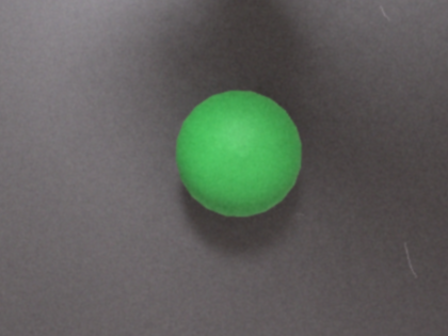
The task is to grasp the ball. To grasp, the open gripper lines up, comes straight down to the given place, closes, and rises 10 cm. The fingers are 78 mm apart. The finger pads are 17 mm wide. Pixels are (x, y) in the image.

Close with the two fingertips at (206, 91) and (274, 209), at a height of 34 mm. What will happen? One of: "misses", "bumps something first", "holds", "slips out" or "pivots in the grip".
holds
